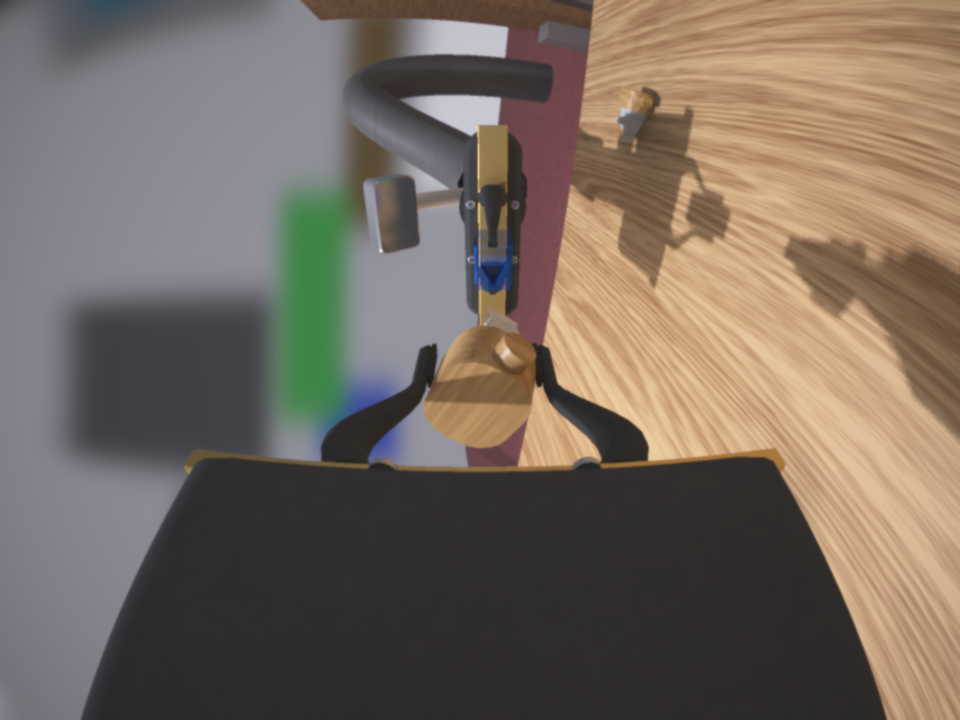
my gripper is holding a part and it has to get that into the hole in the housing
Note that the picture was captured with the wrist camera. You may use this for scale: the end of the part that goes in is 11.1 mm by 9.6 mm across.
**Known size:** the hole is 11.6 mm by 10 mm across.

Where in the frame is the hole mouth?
(493, 273)
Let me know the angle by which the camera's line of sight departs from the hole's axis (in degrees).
22.3°
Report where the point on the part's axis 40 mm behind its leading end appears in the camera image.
(477, 401)
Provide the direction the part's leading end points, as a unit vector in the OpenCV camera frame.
[0.17, -0.58, 0.80]
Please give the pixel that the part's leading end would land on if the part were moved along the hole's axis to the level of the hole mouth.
(497, 265)
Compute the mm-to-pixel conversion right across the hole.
2.3
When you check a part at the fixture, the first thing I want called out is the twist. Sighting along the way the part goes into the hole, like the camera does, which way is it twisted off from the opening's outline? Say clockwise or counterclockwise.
clockwise
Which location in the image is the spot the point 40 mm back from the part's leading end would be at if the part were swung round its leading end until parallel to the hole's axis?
(499, 398)
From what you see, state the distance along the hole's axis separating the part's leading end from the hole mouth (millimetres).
51 mm
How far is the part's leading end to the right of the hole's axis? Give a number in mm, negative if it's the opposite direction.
2
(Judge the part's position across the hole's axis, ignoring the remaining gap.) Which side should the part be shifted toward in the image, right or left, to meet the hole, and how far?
Left, 2 mm
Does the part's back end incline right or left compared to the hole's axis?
left
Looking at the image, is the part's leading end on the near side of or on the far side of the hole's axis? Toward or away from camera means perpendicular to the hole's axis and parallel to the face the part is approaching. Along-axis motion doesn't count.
near side
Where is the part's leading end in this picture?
(498, 321)
